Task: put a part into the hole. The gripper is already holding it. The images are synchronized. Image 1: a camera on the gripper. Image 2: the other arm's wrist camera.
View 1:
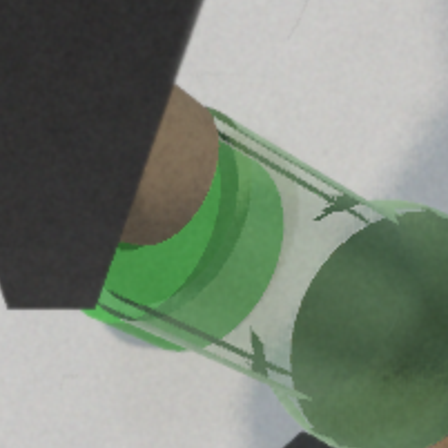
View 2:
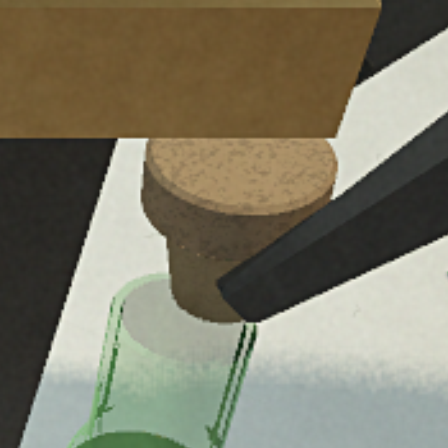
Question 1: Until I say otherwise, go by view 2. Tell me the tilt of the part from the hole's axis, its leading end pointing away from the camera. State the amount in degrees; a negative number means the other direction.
2.5
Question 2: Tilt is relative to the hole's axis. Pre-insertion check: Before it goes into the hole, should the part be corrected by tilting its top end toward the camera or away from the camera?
Its top end should be tilted 2.5° away from the camera.
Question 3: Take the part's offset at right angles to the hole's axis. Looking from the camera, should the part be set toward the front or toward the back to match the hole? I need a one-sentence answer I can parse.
It should be set toward the front.
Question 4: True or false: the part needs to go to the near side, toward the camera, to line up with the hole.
True
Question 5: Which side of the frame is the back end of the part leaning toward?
Left
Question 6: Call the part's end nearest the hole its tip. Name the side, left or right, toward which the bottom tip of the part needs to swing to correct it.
left
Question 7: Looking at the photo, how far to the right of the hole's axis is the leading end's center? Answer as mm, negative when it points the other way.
5.1
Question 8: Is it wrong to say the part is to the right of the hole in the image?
No
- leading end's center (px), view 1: (163, 171)
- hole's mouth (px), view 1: (161, 211)
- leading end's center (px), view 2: (219, 291)
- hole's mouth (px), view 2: (183, 319)
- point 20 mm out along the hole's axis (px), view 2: (204, 232)
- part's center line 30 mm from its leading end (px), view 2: (241, 153)
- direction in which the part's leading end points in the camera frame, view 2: [0.01, 0.70, 0.71]
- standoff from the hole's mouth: 6.1 mm
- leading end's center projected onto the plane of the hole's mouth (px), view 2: (213, 316)
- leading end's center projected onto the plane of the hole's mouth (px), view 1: (198, 190)
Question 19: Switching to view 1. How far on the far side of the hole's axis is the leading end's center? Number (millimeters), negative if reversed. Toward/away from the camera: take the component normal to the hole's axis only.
-4.0
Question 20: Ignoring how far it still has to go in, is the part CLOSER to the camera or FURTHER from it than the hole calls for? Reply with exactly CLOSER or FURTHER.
CLOSER
